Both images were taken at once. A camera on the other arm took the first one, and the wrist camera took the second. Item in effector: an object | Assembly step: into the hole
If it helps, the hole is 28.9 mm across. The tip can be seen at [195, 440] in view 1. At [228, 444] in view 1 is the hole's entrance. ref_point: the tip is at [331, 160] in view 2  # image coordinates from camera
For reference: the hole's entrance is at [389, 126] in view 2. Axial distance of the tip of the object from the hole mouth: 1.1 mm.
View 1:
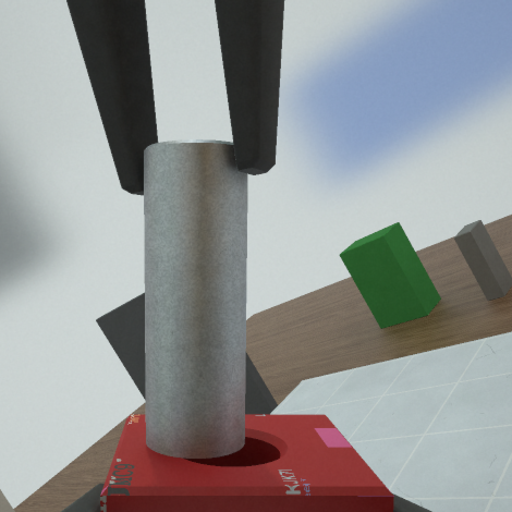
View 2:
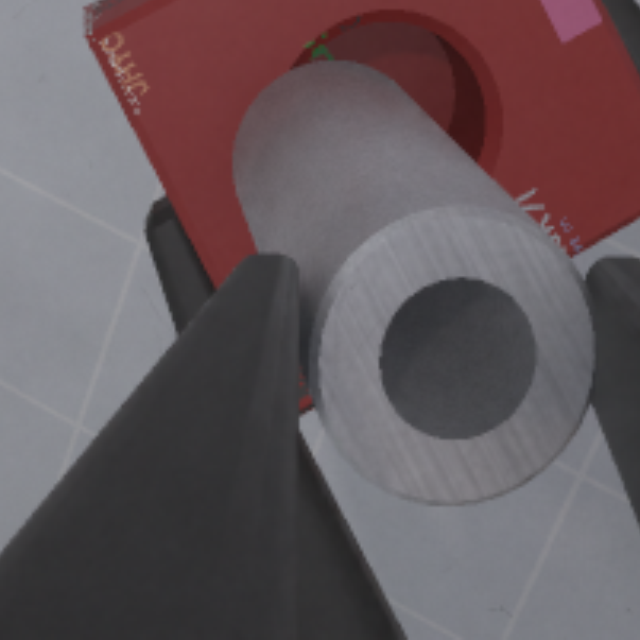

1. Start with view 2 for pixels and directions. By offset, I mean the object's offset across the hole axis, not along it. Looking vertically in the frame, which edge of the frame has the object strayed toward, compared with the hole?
The bottom edge
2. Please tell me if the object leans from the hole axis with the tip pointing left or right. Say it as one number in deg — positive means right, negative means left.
0
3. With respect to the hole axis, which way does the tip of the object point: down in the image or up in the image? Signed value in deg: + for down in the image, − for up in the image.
0
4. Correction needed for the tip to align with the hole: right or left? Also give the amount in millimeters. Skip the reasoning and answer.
right, 8 mm
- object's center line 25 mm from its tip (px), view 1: [195, 352]
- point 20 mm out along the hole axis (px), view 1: [229, 374]
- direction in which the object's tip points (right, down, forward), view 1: [0.00, 0.99, 0.11]
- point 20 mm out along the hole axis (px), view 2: [417, 159]
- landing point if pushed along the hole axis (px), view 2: [330, 158]
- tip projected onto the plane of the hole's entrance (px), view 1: [195, 444]
